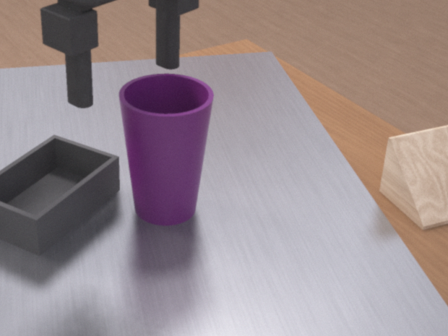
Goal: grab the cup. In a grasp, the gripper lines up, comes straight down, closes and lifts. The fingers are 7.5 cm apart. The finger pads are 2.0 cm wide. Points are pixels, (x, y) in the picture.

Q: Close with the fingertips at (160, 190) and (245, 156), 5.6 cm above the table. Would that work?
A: No
